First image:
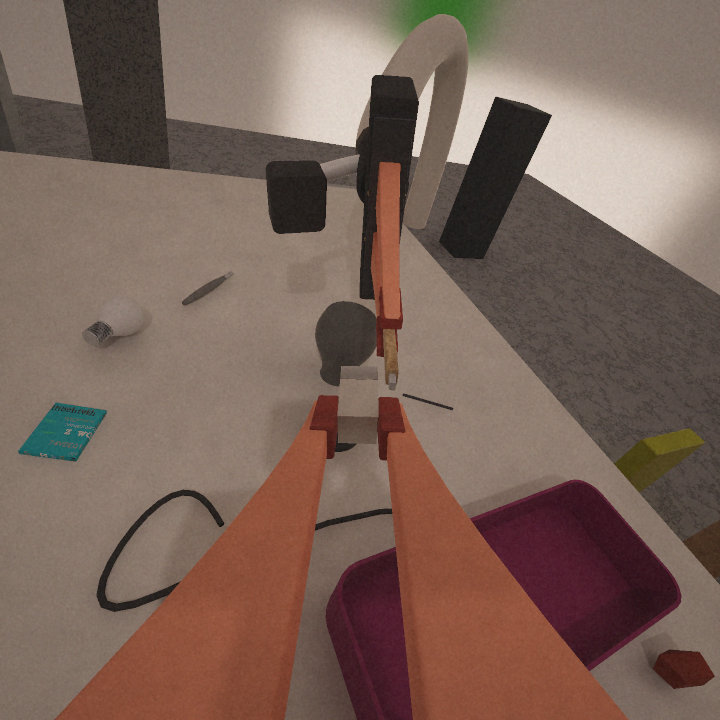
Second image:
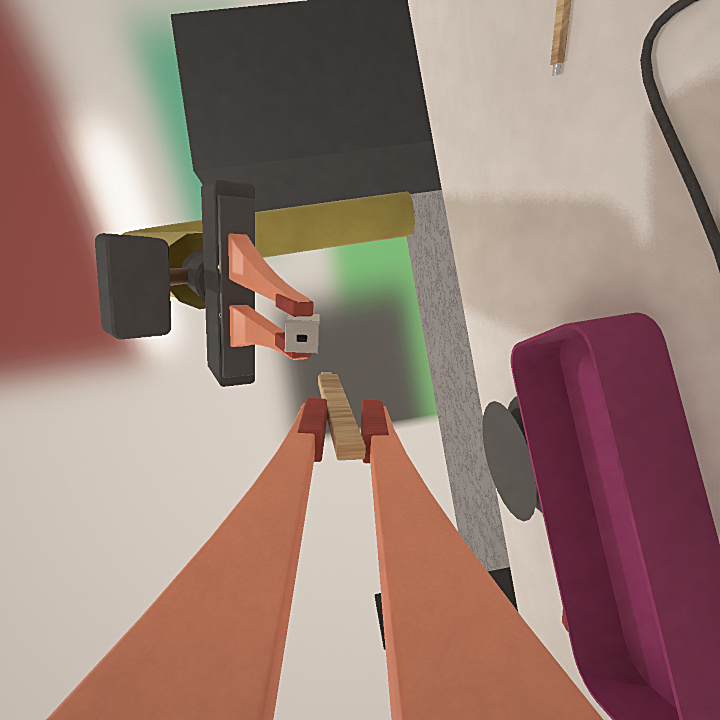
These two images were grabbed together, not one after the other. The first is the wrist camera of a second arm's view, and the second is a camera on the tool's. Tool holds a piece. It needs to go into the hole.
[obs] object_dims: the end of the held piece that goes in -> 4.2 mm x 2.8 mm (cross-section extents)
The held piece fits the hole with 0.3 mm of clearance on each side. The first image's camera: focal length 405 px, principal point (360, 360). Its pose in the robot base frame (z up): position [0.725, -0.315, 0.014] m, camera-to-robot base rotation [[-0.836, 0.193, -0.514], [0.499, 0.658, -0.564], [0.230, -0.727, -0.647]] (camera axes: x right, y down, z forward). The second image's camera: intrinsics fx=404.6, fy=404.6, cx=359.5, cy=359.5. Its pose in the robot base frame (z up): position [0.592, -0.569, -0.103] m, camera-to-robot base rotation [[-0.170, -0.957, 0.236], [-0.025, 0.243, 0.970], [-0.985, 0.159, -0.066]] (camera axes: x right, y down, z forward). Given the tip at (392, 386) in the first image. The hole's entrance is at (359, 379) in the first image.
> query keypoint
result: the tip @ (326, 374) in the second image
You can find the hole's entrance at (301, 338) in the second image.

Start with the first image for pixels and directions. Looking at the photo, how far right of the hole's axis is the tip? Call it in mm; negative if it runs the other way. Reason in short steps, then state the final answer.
Tip at (392, 386), hole at (359, 379)
Gap along the axis ≈ 7.8 mm
Pushed straight in, it lands at (393, 400)
Its miss has a component of 33.9 px right
Scale that way ≈ 2.57 px/mm
Offset = 33.9 / 2.57 = 13.2 mm
Final answer: 13.2
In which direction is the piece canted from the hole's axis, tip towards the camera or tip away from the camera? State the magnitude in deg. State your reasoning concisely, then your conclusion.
Tip at (392, 386)
30 mm back along its center line: (389, 345)
If it were straight, that would be at (390, 339)
The difference has a component of 4.9 px away from the camera
At about 1.62 px/mm, that's 4.9 / 1.62 = 3.0 mm
Its back end leans asin(3.0 / 30) = 6° that way, so its tip points towards the camera
Final answer: 6 deg towards
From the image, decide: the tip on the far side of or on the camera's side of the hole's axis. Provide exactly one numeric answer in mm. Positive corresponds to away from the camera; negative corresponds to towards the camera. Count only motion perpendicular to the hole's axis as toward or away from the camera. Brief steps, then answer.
The first image: tip at (392, 386), hole at (359, 379)
The second image: tip at (326, 374), hole at (301, 338)
Let g be the gap along the axis, d the offset away from the first image's camera, and s the offset to the right in the first image
s ≈ 13.2 mm
In the first image it looks -2.5 mm out along the axis: 0.71 g - 0.7 d + 0.04 s = -2.5
In the second image it looks 13.6 mm across the axis (right is positive): 1.0 d + 0.1 s = 13.6
Solving: g = 7.8 mm, d = 12.3 mm
Final answer: 12.3
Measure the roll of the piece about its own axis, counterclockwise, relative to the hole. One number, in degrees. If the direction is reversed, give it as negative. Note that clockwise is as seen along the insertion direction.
1
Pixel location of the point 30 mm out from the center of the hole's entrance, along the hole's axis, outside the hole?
(360, 330)
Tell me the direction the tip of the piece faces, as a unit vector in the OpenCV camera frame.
[-0.02, 0.60, -0.80]
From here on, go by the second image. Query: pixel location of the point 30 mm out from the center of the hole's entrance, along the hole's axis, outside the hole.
(297, 358)
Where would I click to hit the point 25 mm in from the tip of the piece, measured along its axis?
(333, 397)
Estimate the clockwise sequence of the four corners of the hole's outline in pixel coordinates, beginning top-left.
(296, 334), (307, 334), (307, 342), (296, 341)
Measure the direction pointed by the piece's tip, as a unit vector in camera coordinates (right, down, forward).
[-0.19, -0.30, 0.93]
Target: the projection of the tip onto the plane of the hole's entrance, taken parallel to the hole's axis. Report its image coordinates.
(326, 369)
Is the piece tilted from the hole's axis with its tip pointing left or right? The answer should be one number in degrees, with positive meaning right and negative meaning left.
-6
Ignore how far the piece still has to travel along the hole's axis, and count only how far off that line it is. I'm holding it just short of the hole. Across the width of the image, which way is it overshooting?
To the right.
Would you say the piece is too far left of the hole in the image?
No
